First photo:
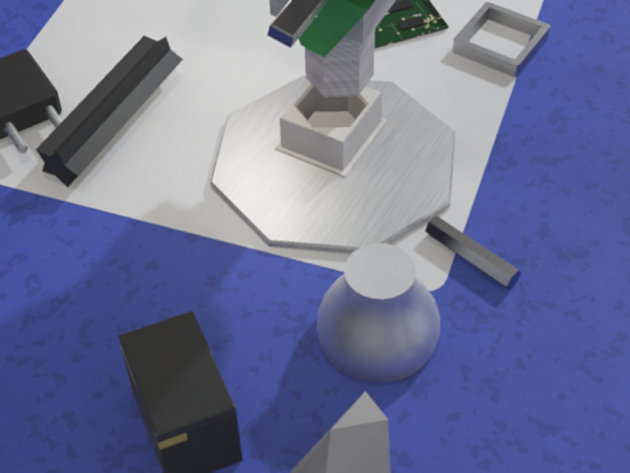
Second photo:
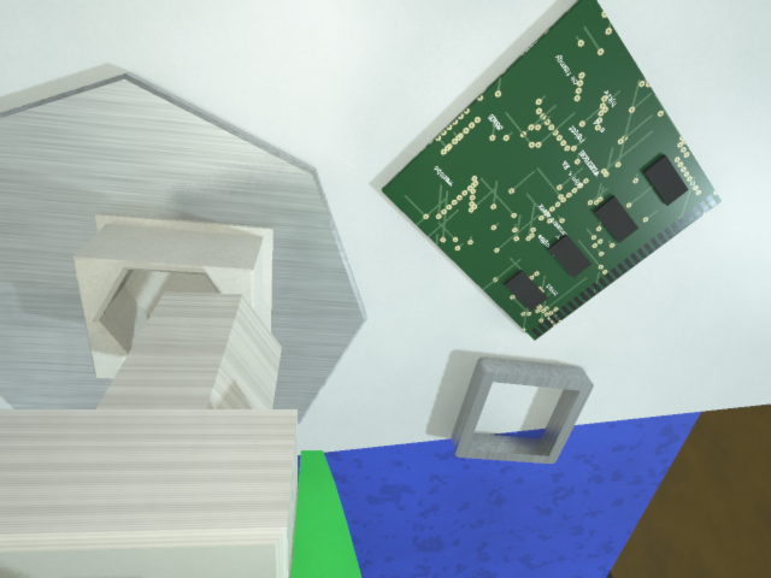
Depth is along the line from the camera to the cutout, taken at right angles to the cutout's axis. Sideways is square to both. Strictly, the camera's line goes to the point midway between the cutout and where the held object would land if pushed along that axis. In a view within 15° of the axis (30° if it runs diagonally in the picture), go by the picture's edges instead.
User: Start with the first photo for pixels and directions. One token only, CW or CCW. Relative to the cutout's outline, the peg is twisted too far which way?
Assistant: CCW
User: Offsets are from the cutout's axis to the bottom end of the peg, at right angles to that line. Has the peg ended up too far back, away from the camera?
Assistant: Yes
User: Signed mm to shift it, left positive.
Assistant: 3.6 mm
